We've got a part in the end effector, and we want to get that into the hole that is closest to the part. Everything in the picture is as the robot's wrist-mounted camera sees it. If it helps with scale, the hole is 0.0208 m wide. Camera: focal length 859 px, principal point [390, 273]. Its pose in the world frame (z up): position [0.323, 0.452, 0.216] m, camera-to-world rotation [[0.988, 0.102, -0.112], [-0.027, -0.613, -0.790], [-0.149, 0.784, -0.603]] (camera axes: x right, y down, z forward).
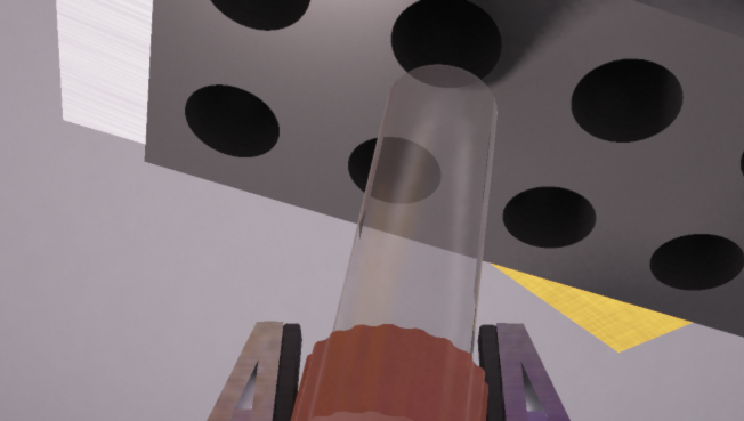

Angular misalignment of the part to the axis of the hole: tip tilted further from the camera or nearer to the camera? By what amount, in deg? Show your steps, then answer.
Tip at [441, 107]
50 mm back along its center line: [405, 324]
If it were straight, that would be at [403, 334]
The difference has a component of 10.1 px nearer to the camera
At about 3.8 px/mm, that's 10.1 / 3.8 = 2.7 mm
Its back end leans asin(2.7 / 50) = 3° that way, so its tip points further from the camera
Answer: 3 degrees further

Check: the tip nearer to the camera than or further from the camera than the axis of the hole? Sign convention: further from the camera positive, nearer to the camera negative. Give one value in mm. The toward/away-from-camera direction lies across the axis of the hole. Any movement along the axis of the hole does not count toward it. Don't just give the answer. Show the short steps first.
Tip at [441, 107], hole at [445, 44]
Gap along the axis ≈ 12.3 mm
Pushed straight in, it lands at [449, 64]
Its miss has a component of 19.8 px further from the camera
Scale that way ≈ 4.3 px/mm
Offset = 19.8 / 4.3 = 4.6 mm
Answer: 4.6

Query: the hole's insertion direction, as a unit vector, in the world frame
[0.00, 0.00, -1.00]

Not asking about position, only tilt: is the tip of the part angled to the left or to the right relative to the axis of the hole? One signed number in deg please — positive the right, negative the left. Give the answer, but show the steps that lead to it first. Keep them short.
Tip at [441, 107]
50 mm back along its center line: [405, 324]
If it were straight, that would be at [403, 334]
The difference has a component of 0.2 px to the right
At about 6.85 px/mm, that's 0.2 / 6.85 = 0.0 mm
Its back end leans asin(0.0 / 50) = 0° that way
Answer: 0

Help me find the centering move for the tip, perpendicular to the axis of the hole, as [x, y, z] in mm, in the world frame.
[-0.8, 4.7, 0.0]

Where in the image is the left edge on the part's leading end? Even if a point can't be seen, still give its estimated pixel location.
[392, 99]

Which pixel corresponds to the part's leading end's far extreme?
[435, 145]

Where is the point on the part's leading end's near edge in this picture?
[449, 66]

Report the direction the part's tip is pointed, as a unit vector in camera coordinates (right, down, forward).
[0.14, -0.75, 0.64]

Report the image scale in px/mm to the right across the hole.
5.4
